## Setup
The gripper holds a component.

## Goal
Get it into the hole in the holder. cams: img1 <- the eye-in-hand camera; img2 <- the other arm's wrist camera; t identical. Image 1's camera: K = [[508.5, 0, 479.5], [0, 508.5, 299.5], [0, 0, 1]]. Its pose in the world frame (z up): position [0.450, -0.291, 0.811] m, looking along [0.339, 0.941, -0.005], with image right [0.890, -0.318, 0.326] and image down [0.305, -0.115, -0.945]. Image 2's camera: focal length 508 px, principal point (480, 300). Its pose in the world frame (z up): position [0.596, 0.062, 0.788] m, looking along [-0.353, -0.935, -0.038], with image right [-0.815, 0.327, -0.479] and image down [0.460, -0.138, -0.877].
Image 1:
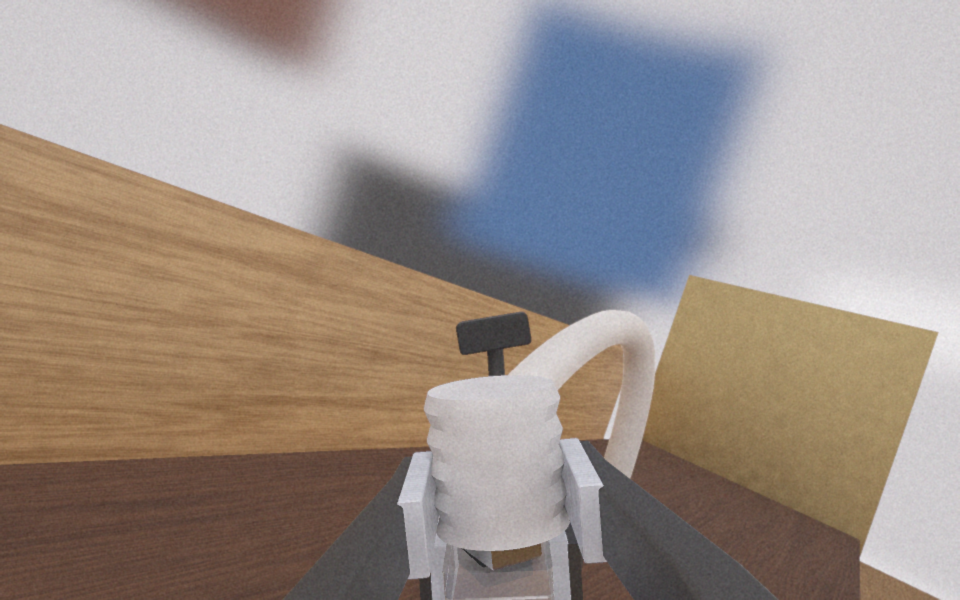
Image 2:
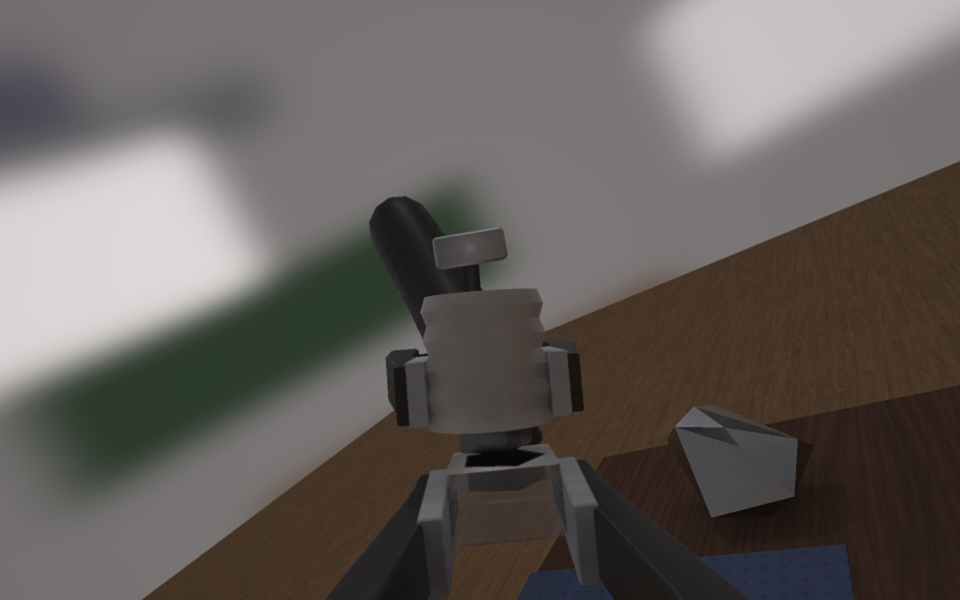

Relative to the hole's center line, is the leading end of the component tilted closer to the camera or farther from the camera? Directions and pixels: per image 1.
Closer
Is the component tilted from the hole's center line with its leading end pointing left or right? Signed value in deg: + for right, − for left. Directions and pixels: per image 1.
1
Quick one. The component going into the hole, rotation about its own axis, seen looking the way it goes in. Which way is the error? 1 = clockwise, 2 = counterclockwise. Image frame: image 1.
2
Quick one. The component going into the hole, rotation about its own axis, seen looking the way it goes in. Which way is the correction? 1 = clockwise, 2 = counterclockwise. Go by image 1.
1
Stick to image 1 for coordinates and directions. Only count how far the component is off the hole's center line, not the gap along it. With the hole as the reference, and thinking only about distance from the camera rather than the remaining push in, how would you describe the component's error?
Closer to the camera than the target
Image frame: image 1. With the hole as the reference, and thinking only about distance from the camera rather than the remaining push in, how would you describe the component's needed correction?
Further from the camera
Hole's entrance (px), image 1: (497, 540)
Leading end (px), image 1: (504, 546)
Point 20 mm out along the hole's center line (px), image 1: (493, 491)
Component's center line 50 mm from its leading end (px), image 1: (492, 413)
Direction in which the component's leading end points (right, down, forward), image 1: [0.09, 0.99, 0.09]
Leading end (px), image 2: (492, 445)
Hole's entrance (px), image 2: (501, 457)
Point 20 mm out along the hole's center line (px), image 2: (496, 403)
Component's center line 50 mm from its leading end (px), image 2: (482, 317)
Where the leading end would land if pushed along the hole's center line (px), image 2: (493, 453)
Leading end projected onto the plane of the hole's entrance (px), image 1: (505, 554)
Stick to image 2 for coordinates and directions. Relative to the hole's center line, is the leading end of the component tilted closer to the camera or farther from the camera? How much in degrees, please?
Farther, 2 deg
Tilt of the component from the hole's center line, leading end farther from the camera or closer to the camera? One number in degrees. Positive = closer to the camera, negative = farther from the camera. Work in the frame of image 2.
-2
